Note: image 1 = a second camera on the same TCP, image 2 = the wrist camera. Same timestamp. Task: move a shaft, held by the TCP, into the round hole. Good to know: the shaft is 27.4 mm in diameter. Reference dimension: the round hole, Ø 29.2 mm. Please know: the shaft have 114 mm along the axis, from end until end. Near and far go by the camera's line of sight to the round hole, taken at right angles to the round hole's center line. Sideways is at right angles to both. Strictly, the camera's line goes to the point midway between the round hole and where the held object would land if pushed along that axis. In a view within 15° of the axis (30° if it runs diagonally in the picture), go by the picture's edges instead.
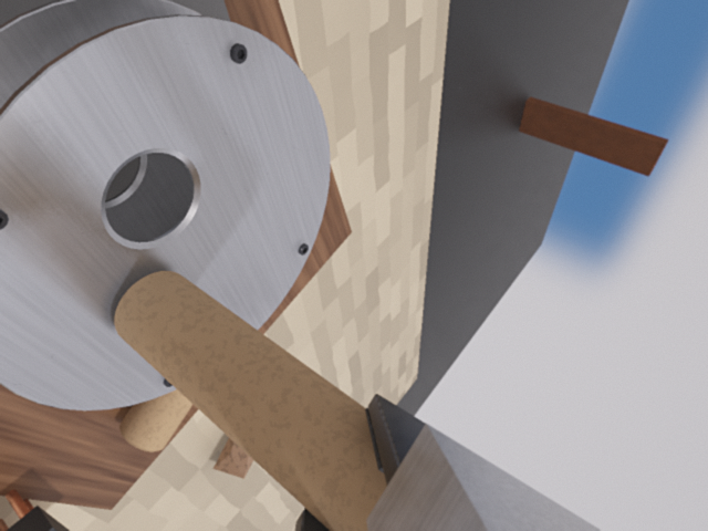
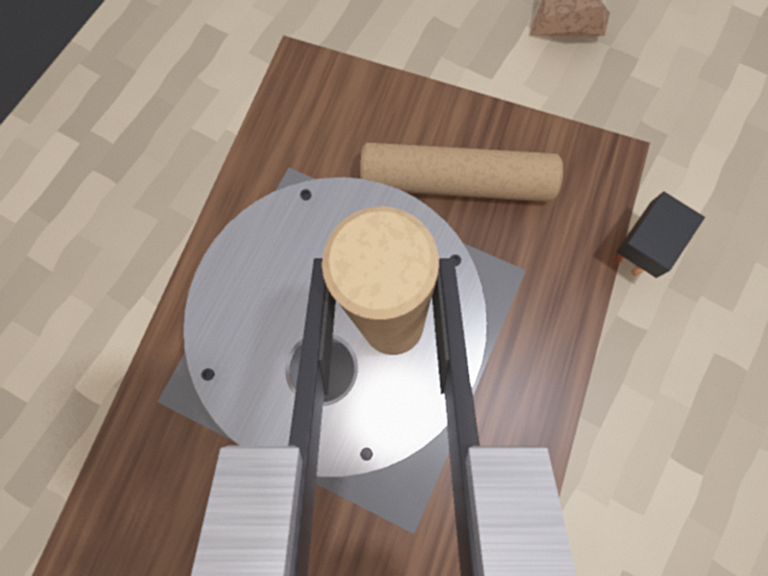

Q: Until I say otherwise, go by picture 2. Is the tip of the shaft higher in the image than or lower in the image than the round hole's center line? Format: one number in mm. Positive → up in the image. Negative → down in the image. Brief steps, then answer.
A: Tip at (393, 325), round hole at (321, 368)
Gap along the axis ≈ 1.6 mm
Pushed straight in, it lands at (393, 325)
Its miss has a component of 42.9 px up in the image
Scale that way ≈ 2.22 px/mm
Offset = 42.9 / 2.22 = 19.3 mm
Final answer: 19.3
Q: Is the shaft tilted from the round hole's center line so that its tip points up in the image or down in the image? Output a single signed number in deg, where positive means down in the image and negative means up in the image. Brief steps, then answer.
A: Tip at (393, 325)
50 mm back along its center line: (389, 306)
If it were straight, that would be at (392, 301)
The difference has a component of 4.6 px down in the image
At about 2.77 px/mm, that's 4.6 / 2.77 = 1.7 mm
Its back end leans asin(1.7 / 50) = 2° that way, so its tip points up in the image
Final answer: -2
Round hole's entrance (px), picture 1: (155, 200)
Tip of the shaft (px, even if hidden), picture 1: (151, 305)
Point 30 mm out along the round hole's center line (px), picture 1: (219, 243)
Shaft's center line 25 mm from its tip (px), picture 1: (197, 342)
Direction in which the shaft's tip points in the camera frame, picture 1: [-0.77, -0.42, 0.47]
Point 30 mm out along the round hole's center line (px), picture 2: (310, 362)
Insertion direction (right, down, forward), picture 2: [0.02, 0.24, 0.97]
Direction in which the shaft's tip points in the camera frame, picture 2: [0.05, 0.21, 0.98]
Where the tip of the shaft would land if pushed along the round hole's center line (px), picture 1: (148, 302)
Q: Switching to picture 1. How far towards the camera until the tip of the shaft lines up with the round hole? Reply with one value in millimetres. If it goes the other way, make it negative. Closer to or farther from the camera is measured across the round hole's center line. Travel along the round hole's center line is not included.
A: 26.4
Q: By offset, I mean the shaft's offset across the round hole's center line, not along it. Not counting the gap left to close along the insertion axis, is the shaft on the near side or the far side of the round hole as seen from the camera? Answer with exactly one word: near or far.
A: far
